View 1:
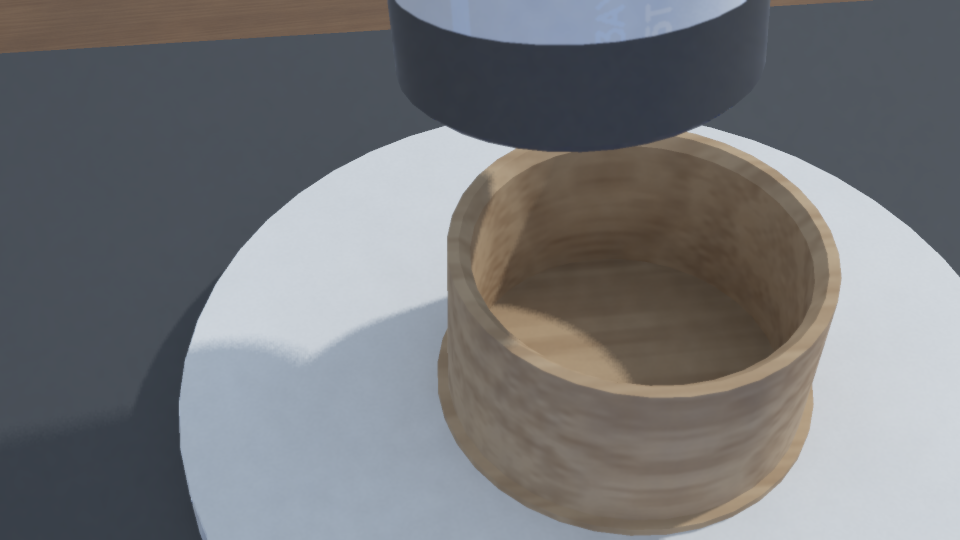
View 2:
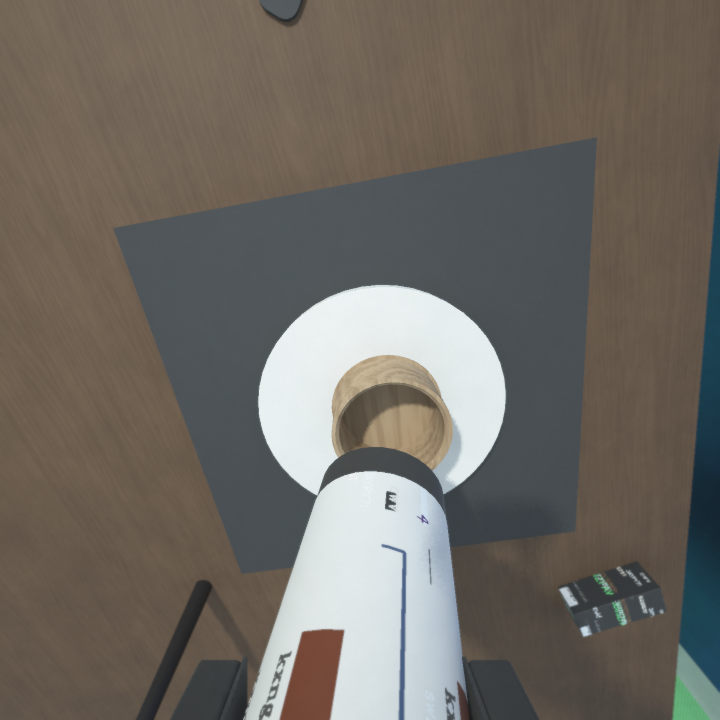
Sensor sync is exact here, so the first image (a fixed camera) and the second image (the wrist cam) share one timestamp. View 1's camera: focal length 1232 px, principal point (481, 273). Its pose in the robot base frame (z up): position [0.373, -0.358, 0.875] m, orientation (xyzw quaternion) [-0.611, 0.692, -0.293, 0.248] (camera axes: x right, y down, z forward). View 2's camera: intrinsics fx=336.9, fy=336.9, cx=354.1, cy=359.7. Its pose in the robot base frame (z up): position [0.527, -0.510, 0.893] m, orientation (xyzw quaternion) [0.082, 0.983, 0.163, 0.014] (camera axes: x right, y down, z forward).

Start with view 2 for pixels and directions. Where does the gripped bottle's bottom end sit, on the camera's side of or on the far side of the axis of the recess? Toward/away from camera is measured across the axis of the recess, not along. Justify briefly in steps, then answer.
View 2: leading end at (381, 493), recess at (392, 435)
View 1: leading end at (578, 65), recess at (642, 245)
Let g be the gap along the axis, d the offset away from view 2's camera, and s the offset to the right in view 2
s ≈ -10.0 mm
In view 2 it looks 26.1 mm out along the axis: 0.53 g + 0.85 d + 0.04 s = 26.1
In view 1 it looks 27.1 mm out along the axis: 0.73 g - 0.21 d - 0.65 s = 27.1
Solving: g = 31.5 mm, d = 11.5 mm
So: Far side
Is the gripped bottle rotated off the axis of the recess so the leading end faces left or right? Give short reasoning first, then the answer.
Leading end at (381, 493)
50 mm back along its center line: (369, 601)
If it were straight, that would be at (392, 595)
The difference has a component of 23.5 px left
At about 2.89 px/mm, that's 23.5 / 2.89 = 8.1 mm
Its rear end leans asin(8.1 / 50) = 9° that way, so its leading end points right
So: Right
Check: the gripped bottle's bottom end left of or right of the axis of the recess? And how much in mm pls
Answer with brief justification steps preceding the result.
Leading end at (381, 493), recess at (392, 435)
Gap along the axis ≈ 31.5 mm
Pushed straight in, it lands at (377, 455)
Its miss has a component of 17.7 px left
Scale that way ≈ 1.77 px/mm
Offset = 17.7 / 1.77 = 10.0 mm
So: 10.0 mm left
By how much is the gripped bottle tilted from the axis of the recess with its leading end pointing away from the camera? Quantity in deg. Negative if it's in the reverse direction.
-4
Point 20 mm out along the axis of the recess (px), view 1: (655, 156)
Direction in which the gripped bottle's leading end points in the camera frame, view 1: [0.07, 0.81, 0.59]
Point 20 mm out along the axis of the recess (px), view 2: (396, 456)
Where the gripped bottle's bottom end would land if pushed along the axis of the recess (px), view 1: (566, 212)
